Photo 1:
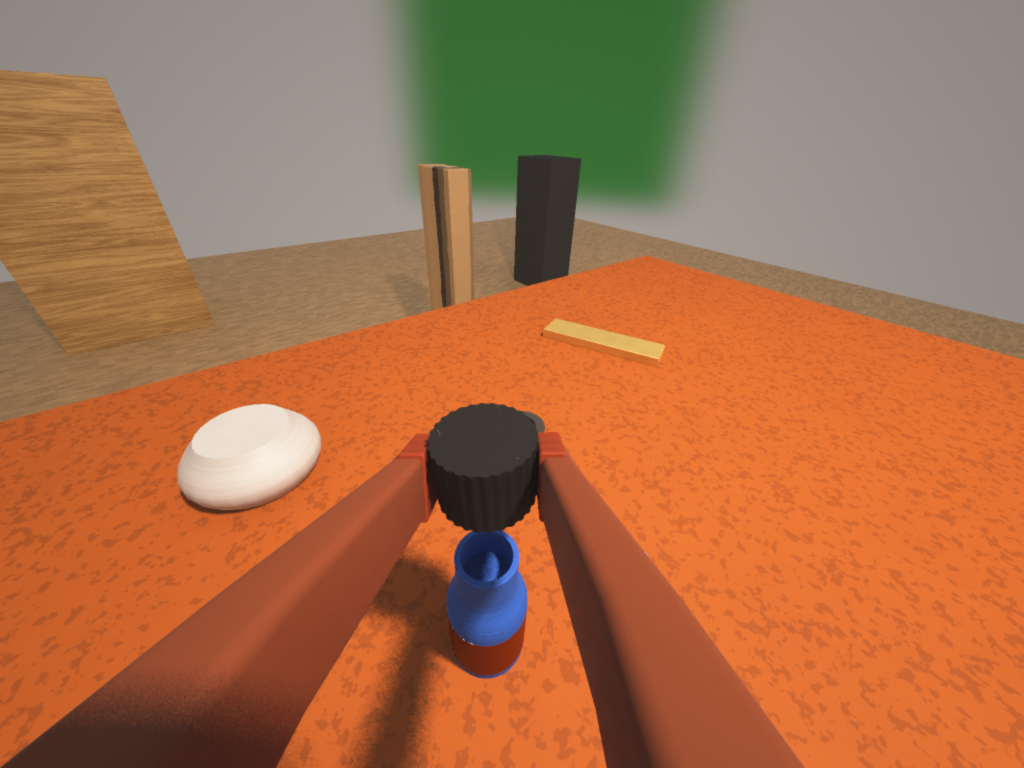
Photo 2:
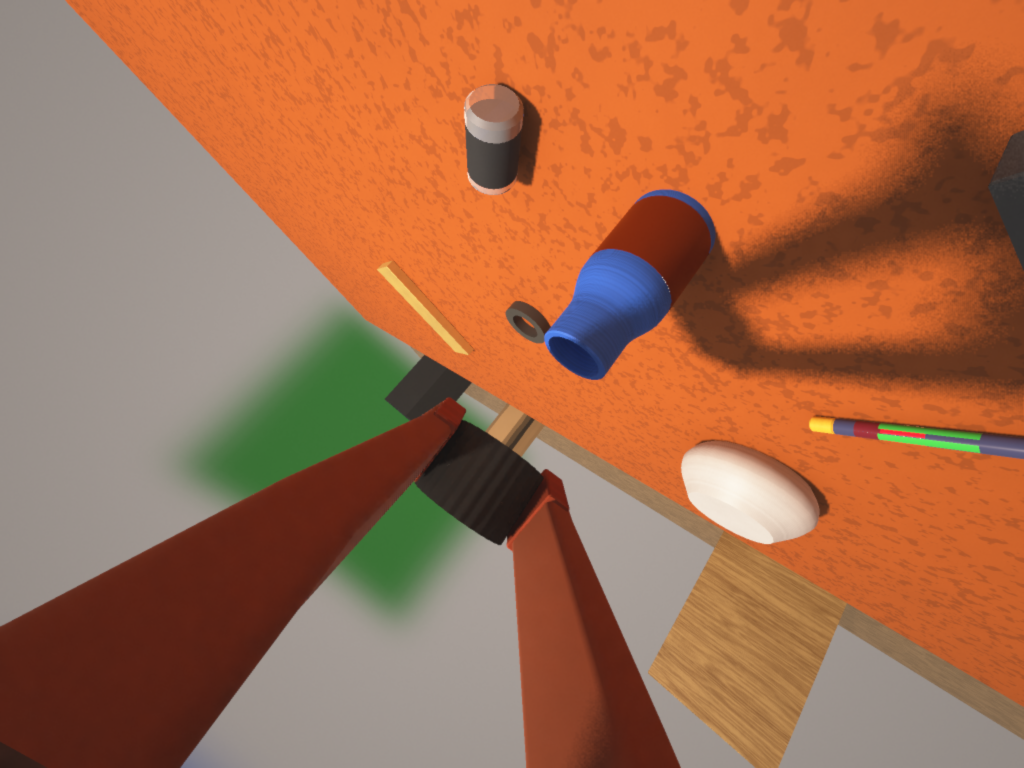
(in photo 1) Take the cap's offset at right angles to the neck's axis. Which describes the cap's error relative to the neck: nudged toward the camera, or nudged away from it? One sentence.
It's nudged toward the camera.
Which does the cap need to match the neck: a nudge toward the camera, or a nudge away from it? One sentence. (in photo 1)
It needs a nudge away from the camera.
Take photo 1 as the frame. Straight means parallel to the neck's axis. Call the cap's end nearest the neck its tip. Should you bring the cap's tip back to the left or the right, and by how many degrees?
The left, 3°
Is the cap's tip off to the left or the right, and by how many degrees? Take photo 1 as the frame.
The right, 3°
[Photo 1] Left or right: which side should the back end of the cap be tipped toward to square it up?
Right
